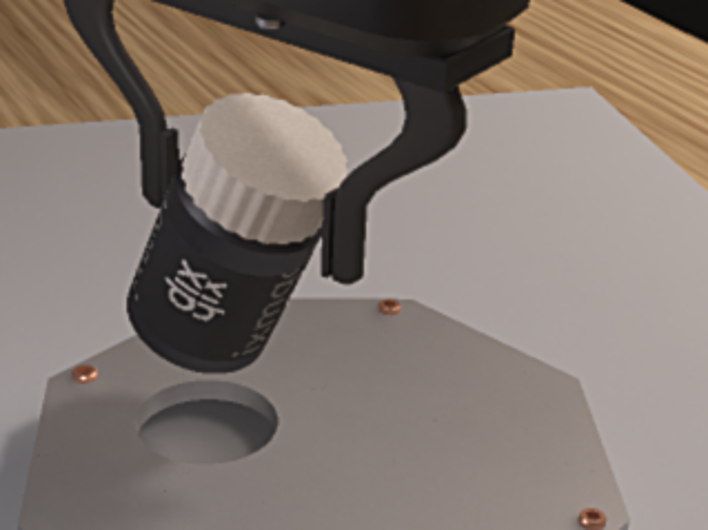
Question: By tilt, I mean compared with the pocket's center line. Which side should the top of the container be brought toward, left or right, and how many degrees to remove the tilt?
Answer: Left, 18°
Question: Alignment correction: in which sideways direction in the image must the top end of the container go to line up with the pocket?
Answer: Left
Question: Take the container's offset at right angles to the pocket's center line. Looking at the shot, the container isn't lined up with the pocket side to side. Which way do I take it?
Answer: Right
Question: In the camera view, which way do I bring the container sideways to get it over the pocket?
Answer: To the right
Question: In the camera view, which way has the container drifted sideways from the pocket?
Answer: To the left
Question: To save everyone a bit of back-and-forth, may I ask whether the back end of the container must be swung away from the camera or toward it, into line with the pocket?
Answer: Away
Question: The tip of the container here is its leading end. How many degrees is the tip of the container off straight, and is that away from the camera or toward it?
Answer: 15°, away from the camera
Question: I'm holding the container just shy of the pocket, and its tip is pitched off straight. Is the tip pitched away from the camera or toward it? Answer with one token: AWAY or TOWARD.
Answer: AWAY
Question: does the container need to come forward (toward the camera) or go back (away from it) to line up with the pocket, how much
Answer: back, 3.2 mm
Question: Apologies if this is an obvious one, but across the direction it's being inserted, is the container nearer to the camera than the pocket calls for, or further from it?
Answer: nearer
